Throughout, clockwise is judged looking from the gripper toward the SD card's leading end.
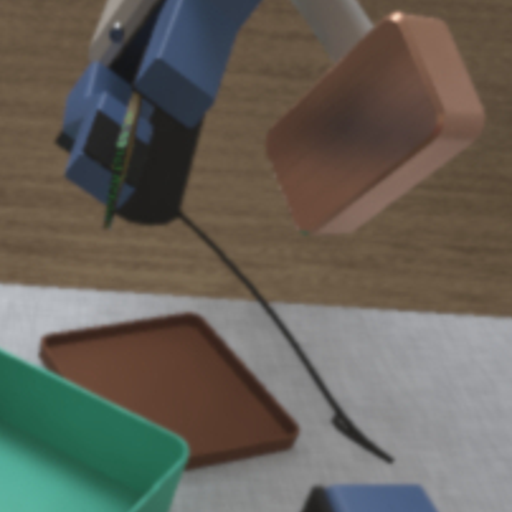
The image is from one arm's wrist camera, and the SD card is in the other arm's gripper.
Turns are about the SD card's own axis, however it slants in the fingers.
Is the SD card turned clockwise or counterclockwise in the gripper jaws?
clockwise

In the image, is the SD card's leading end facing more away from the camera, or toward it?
toward
